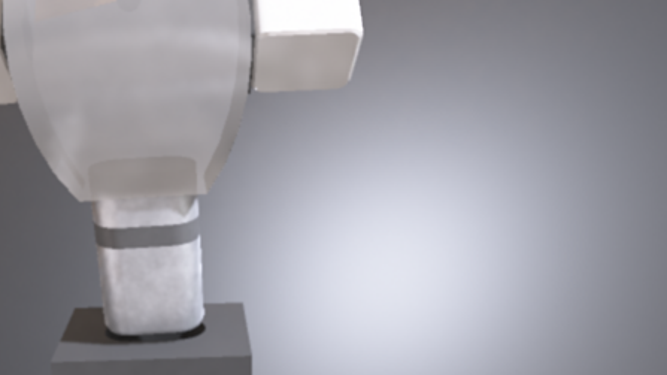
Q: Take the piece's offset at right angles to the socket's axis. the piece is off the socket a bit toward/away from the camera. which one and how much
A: toward, 2.0 mm
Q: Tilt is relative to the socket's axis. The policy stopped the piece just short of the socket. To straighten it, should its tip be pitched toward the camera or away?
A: Its tip should be pitched toward the camera.
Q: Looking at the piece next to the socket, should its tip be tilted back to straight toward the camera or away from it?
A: Its tip should be tilted back toward the camera.
